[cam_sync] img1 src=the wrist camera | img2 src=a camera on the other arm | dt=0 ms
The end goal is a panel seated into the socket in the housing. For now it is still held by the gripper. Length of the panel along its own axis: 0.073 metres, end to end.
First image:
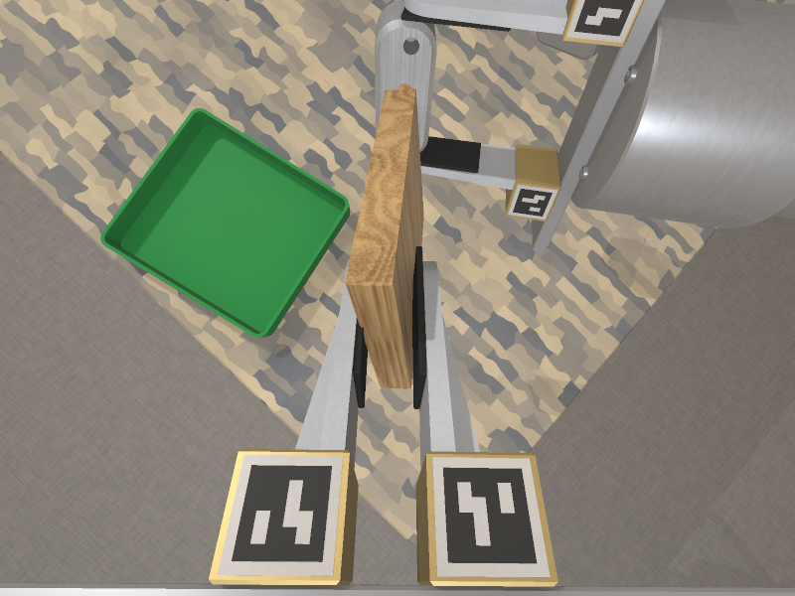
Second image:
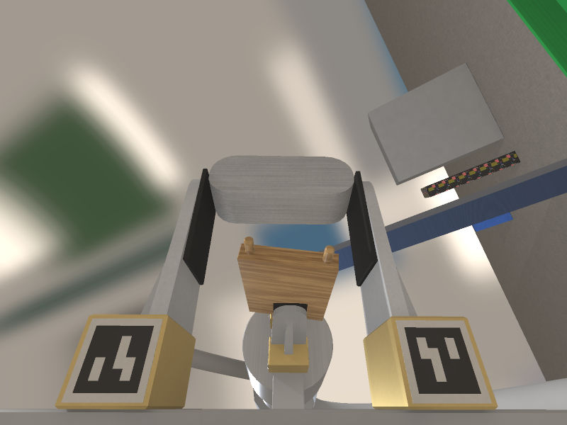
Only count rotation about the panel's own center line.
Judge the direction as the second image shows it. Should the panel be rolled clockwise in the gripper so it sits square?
No

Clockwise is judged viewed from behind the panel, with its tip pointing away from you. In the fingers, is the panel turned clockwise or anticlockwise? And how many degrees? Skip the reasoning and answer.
Anticlockwise, 7°

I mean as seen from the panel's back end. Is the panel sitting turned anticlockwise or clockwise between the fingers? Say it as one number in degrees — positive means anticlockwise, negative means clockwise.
7
